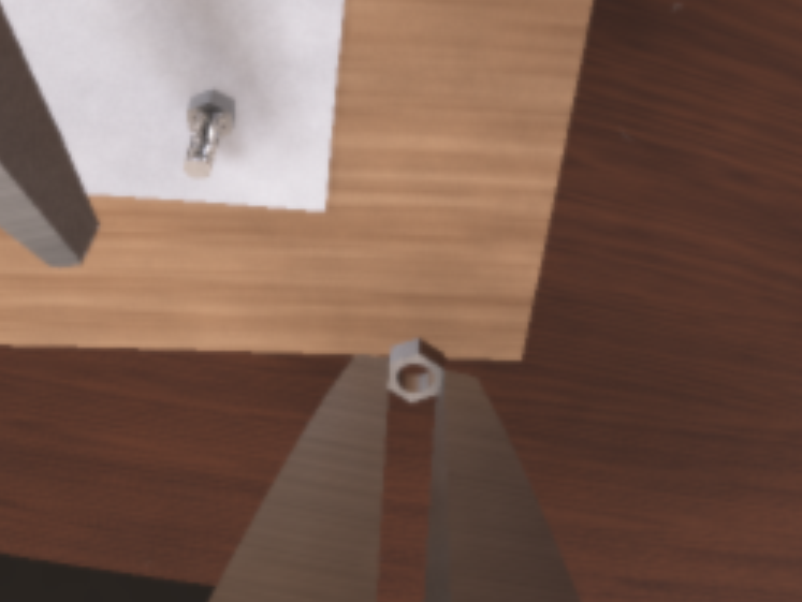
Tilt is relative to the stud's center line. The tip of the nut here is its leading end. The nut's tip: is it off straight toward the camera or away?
Away, by 16°.

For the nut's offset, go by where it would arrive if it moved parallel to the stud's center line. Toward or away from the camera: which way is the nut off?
Away from the camera

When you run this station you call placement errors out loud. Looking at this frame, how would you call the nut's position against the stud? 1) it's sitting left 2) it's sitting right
2

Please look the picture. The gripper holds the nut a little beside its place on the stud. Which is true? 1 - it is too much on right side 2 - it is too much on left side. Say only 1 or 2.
1
